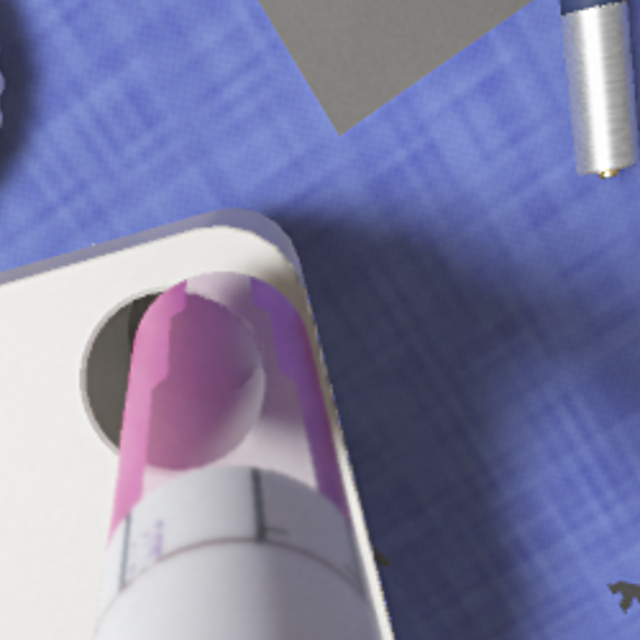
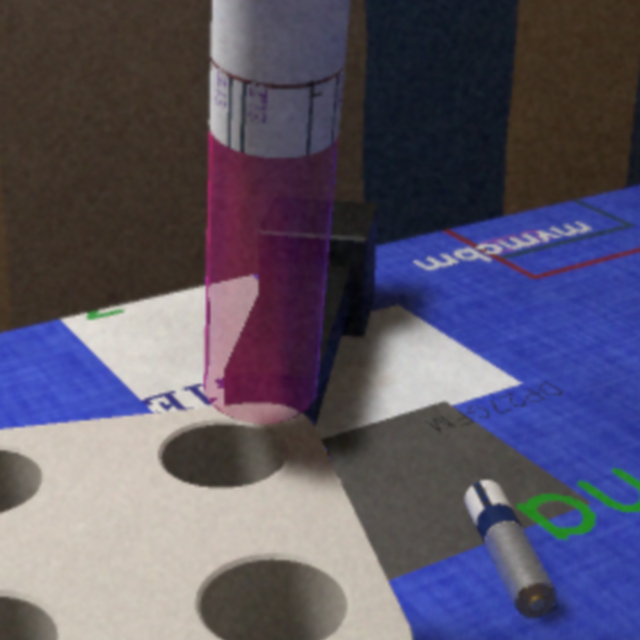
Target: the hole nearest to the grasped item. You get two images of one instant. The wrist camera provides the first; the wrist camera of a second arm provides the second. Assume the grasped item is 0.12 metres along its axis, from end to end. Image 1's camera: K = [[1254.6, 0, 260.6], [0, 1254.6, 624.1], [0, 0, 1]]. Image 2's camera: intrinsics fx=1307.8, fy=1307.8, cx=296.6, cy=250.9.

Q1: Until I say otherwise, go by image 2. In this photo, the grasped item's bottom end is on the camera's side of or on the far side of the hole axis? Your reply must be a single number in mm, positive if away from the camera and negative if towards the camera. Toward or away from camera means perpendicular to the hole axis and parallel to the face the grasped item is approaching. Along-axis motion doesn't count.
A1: 4.6

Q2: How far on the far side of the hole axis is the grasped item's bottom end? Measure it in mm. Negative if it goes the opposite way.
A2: 4.6

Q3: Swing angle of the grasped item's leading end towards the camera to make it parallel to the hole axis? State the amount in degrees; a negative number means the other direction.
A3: 10.6

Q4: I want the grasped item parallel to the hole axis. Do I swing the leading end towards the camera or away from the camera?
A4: towards

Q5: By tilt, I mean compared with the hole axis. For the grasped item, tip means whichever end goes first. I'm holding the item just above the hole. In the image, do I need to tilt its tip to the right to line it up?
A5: Yes

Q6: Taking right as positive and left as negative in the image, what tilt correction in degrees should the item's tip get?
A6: 2.3°

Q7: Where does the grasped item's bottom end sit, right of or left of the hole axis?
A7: right

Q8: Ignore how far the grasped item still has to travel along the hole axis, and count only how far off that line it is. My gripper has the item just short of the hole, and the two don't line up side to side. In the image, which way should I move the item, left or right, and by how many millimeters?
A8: Left, 7.5 mm
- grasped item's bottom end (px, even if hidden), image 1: [222, 358]
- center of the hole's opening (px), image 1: [174, 384]
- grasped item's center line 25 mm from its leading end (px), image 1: [226, 433]
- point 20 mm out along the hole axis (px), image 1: [162, 412]
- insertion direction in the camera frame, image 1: [0.01, -0.35, 0.94]
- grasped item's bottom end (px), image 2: [260, 390]
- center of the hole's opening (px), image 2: [223, 452]
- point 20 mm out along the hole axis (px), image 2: [222, 363]
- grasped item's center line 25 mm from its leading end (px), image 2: [265, 288]
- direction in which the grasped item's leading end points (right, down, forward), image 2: [-0.06, 0.84, 0.55]
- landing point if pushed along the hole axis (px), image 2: [260, 439]
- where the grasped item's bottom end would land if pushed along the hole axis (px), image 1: [225, 345]
